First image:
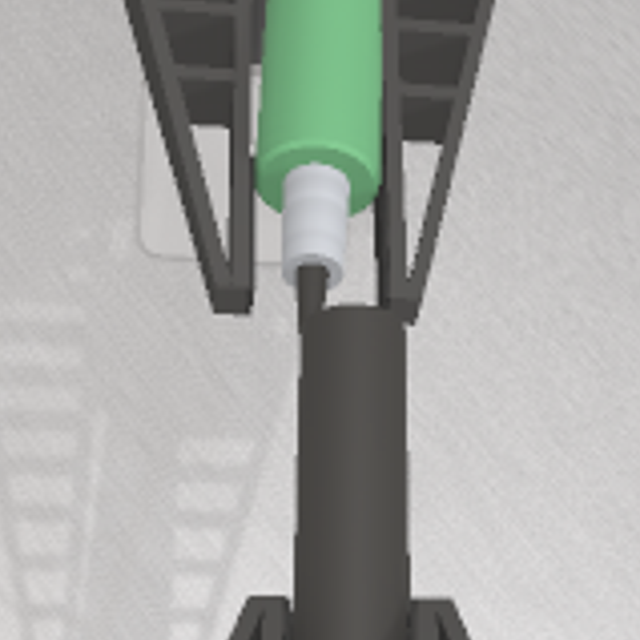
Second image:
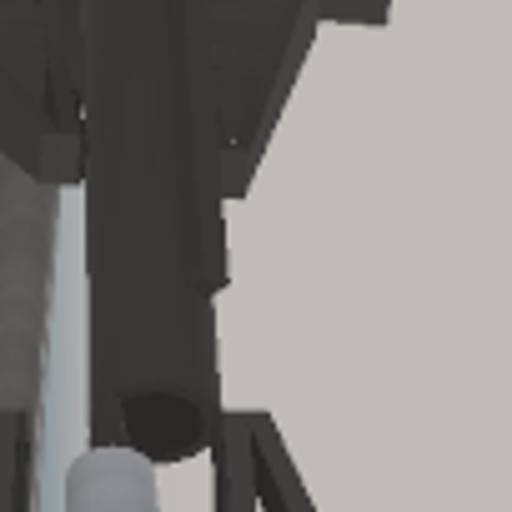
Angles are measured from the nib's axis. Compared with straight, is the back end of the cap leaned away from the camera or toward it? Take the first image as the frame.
Away from the camera
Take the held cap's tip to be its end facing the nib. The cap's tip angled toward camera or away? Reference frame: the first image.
toward
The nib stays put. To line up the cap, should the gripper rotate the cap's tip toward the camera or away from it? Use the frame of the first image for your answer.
Rotate the tip 7° away from the camera.
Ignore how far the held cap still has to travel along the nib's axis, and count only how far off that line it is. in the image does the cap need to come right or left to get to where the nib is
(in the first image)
left
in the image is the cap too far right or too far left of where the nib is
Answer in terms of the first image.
too far right
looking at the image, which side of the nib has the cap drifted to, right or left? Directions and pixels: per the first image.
right
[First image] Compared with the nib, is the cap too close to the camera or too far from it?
Too close
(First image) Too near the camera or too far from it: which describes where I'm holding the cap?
Too near the camera.
